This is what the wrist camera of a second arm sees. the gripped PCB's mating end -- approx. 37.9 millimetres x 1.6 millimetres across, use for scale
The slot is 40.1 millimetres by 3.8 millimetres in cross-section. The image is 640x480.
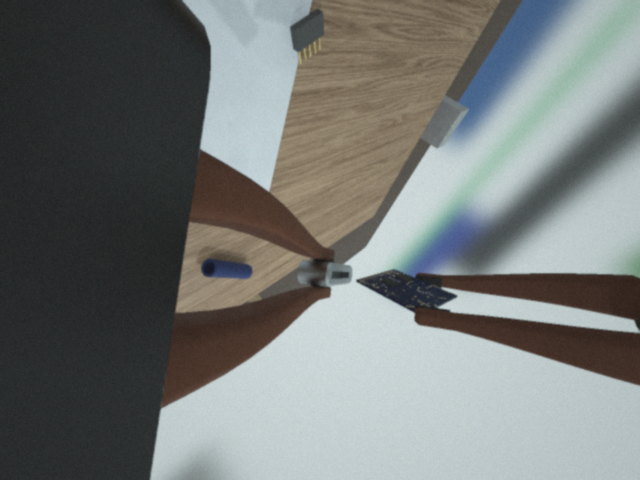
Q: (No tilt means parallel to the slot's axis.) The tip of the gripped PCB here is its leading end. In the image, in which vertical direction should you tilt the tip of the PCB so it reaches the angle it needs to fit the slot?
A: Down
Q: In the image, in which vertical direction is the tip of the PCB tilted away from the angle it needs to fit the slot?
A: Up
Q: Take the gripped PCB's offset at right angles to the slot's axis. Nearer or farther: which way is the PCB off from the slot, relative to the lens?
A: Farther
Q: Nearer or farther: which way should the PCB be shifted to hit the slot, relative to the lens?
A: Nearer
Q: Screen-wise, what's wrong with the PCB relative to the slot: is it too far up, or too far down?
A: It's too far up on the screen.
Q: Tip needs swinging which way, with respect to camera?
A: Toward the camera.
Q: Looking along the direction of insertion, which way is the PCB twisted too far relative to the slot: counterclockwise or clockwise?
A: counterclockwise
